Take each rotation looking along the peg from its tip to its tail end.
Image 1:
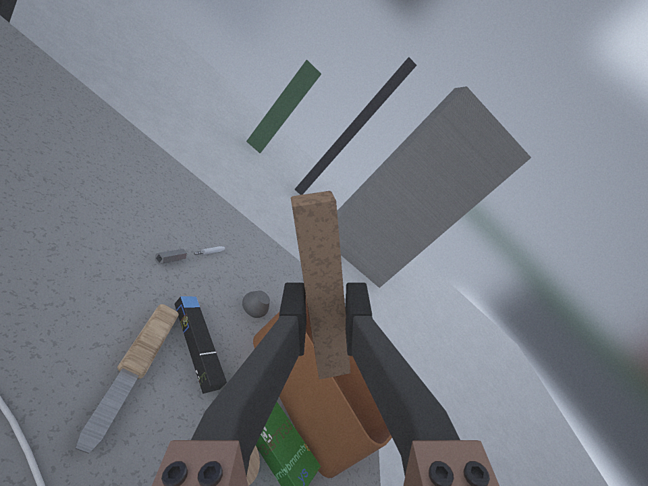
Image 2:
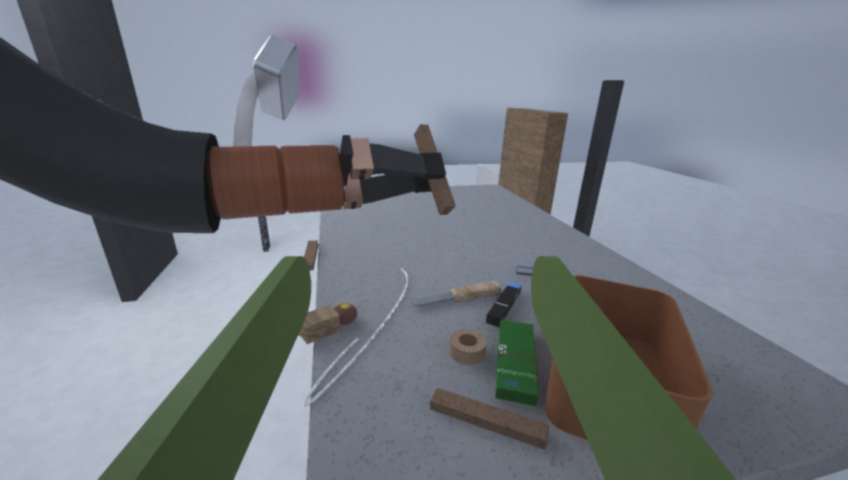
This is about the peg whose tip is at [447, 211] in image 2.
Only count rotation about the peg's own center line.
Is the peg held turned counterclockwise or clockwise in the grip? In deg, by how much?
Clockwise, 9°

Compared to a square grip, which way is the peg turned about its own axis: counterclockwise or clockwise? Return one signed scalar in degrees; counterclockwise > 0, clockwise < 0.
-9
